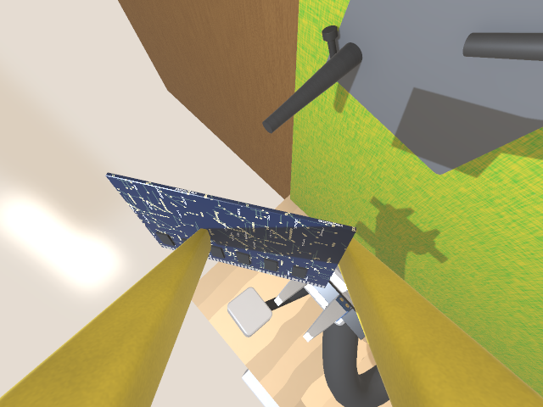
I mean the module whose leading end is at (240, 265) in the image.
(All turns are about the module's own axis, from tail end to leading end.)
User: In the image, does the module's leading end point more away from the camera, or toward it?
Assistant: Away
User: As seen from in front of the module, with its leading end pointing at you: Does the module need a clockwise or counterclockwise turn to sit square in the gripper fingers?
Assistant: Clockwise
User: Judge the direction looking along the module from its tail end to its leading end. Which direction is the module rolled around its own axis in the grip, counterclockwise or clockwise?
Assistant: Clockwise
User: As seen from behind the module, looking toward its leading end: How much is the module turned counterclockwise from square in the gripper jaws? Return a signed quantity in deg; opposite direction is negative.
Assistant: -15
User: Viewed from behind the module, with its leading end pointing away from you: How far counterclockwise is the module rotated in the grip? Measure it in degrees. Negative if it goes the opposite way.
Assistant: -15
